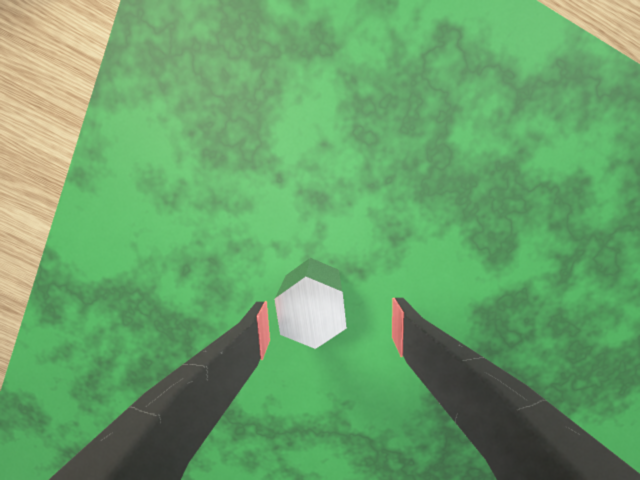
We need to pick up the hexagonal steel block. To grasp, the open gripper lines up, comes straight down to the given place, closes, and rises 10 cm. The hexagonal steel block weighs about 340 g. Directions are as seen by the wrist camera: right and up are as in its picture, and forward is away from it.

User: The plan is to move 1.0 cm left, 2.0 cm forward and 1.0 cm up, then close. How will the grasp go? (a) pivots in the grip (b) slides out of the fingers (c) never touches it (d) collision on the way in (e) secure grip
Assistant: e
